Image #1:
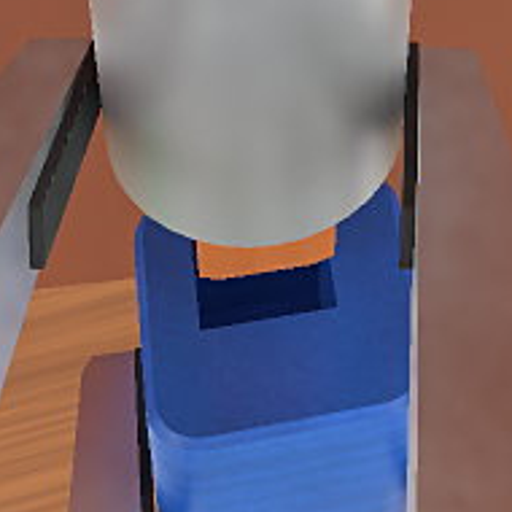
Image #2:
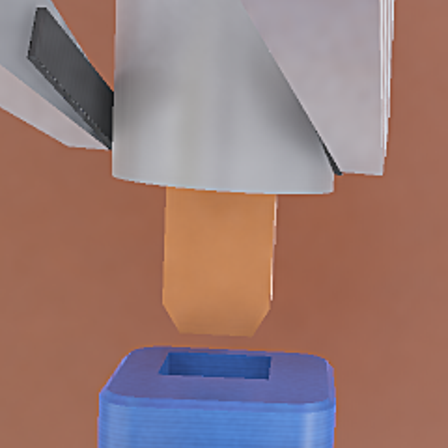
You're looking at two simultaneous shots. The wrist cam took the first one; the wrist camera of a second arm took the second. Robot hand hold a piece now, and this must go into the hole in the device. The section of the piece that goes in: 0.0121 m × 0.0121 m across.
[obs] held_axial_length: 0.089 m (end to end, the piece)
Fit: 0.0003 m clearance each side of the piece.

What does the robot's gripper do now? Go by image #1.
It's lined up and straight, so slide it straight in.
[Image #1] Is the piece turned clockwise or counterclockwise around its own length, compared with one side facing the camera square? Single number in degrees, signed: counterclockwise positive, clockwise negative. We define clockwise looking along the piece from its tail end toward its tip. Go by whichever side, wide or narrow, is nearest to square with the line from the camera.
+5
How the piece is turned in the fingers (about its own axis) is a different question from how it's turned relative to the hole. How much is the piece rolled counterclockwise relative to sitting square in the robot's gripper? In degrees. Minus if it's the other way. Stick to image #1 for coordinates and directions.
+11
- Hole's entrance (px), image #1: [262, 262]
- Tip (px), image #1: [261, 235]
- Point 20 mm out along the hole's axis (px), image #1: [258, 136]
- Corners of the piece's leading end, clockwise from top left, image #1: [212, 206], [300, 193], [311, 264], [220, 279]
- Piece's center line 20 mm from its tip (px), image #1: [257, 103]
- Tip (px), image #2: [218, 328]
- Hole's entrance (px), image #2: [217, 364]
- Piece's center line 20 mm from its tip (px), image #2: [225, 163]
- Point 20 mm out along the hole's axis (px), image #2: [224, 202]
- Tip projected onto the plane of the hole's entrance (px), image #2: [217, 364]
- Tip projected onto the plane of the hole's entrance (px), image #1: [262, 262]
